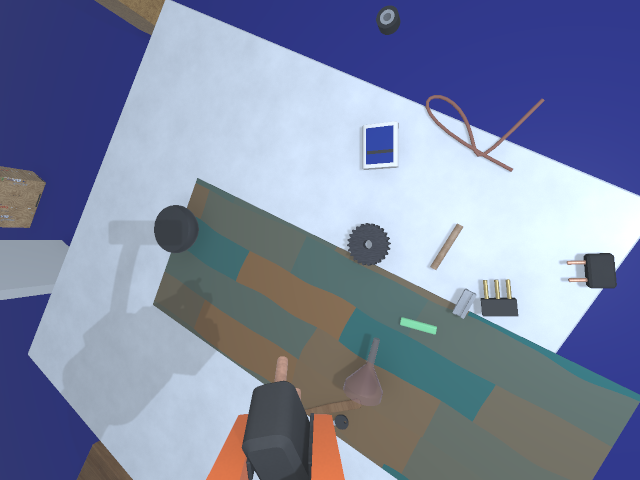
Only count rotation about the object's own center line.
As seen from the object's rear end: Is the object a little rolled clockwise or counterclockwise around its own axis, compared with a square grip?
Counterclockwise

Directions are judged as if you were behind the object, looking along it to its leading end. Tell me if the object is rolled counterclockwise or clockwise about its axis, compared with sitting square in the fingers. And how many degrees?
14 deg counterclockwise

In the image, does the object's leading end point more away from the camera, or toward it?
Away

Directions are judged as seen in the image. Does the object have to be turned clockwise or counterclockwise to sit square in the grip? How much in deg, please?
14 deg clockwise
